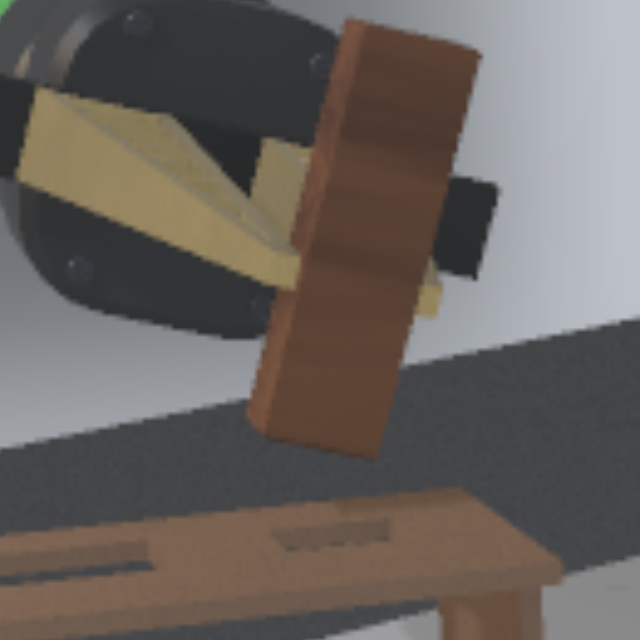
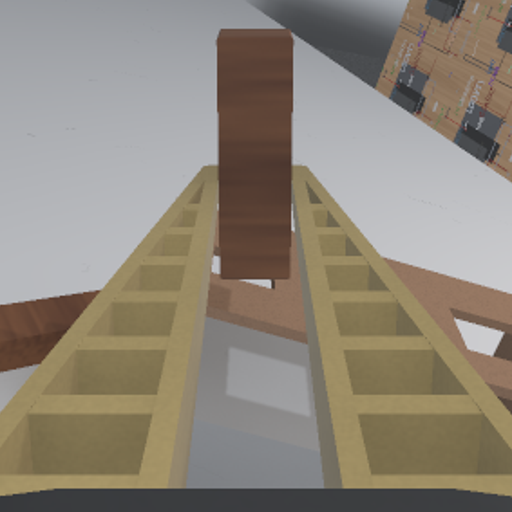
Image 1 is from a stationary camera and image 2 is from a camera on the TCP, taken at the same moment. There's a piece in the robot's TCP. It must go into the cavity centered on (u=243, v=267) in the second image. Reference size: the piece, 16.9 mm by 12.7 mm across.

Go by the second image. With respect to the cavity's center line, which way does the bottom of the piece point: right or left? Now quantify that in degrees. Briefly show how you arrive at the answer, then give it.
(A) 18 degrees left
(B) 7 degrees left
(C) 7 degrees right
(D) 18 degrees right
Bottom at (255, 267)
50 mm back along its center line: (255, 71)
If it were straight, that would be at (320, 84)
The difference has a component of 66.0 px left
At about 4.34 px/mm, that's 66.0 / 4.34 = 15.2 mm
Its top leans asin(15.2 / 50) = 18° that way, so its bottom points right
Answer: D
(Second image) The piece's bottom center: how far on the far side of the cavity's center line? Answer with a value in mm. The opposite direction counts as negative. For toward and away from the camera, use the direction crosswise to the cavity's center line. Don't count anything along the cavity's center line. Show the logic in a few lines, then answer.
The second image: bottom at (255, 267), cavity at (243, 267)
The first image: bottom at (309, 440), cavity at (340, 534)
Let g be the gap along the axis, d the offset away from the second image's camera, and s the offset to the right in the second image
s ≈ 2.8 mm
In the second image it looks 1.0 mm out along the axis: 0.86 g + 0.51 d = 1.0
In the first image it looks 13.6 mm out along the axis: 0.97 g - 0.22 d - 0.01 s = 13.6
Solving: g = 10.5 mm, d = -15.7 mm
Answer: -15.7
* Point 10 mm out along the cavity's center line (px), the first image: (335, 463)
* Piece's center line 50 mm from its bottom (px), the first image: (396, 98)
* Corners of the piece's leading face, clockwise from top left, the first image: (248, 420), (353, 442), (372, 460), (264, 438)
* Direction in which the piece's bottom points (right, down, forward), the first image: [-0.23, 0.96, 0.18]
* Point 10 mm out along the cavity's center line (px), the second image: (254, 236)
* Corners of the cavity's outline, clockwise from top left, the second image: (214, 245), (273, 262), (274, 289), (211, 271)
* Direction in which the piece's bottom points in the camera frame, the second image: [0.00, 0.97, 0.23]
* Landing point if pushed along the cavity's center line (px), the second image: (242, 301)
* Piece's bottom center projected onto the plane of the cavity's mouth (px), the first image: (314, 511)
